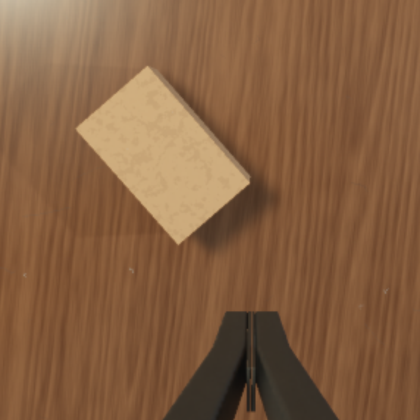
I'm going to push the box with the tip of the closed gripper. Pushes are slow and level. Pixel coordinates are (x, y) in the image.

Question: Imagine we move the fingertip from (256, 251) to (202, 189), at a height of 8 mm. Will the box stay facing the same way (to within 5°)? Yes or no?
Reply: Yes
